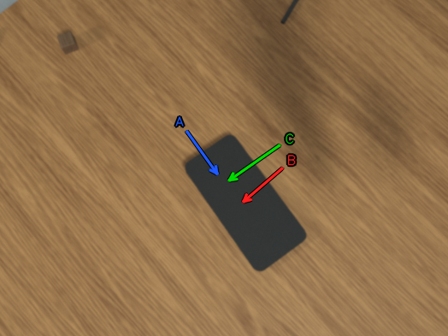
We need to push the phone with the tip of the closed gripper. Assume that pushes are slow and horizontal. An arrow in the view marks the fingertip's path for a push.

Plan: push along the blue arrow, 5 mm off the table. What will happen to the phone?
It slides along with almost no turn.
